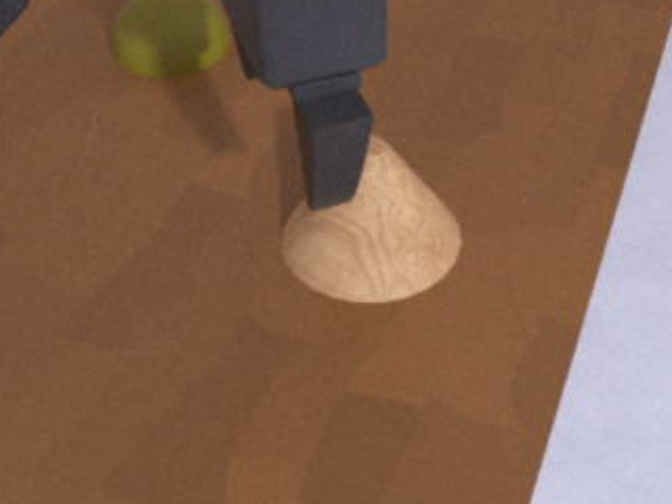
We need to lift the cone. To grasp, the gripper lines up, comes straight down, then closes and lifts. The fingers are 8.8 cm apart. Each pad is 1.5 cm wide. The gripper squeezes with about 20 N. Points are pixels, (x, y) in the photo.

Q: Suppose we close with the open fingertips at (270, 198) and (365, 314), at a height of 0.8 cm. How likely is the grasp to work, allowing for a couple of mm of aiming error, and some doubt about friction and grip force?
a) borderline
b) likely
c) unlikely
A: c
